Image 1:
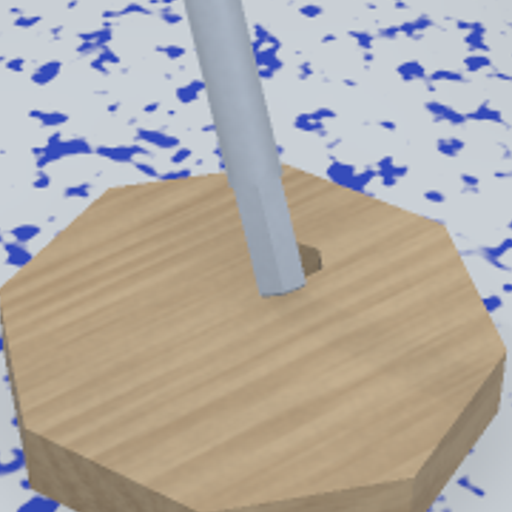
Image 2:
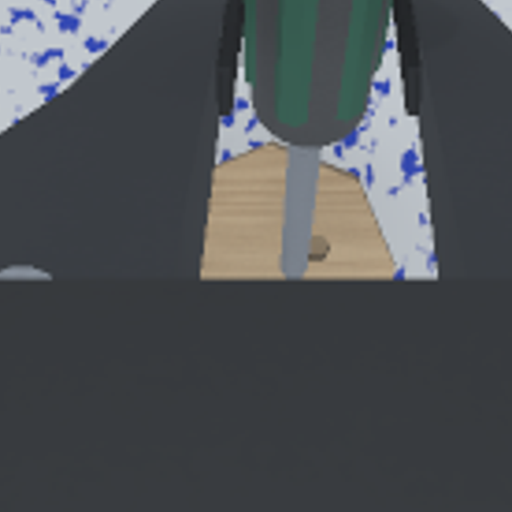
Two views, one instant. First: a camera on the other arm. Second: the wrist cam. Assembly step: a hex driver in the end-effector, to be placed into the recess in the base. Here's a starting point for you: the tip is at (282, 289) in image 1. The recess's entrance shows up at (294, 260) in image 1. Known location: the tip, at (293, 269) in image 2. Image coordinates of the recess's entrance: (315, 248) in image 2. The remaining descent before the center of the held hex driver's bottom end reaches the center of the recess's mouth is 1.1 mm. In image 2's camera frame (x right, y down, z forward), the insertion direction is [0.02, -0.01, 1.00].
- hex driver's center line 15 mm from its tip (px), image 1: (242, 124)
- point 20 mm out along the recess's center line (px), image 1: (301, 78)
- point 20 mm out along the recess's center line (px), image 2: (313, 273)
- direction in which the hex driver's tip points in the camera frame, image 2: [-0.05, 0.51, 0.86]
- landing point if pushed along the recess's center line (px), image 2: (293, 267)
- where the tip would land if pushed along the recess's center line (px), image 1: (282, 299)

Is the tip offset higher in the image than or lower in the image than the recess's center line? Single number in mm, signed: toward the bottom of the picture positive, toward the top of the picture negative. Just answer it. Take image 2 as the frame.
+3.6

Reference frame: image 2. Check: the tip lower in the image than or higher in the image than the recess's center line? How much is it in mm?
3.6 mm lower

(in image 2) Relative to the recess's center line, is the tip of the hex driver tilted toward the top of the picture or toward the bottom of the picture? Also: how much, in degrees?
31 deg down

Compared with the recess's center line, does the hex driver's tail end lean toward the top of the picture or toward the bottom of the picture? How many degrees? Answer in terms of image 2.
31 deg up

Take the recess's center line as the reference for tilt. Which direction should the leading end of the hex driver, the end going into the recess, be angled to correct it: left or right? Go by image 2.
right

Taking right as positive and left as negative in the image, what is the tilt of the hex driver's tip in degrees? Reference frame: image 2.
-4°

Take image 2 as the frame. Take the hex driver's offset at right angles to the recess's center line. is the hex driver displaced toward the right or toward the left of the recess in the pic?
toward the left
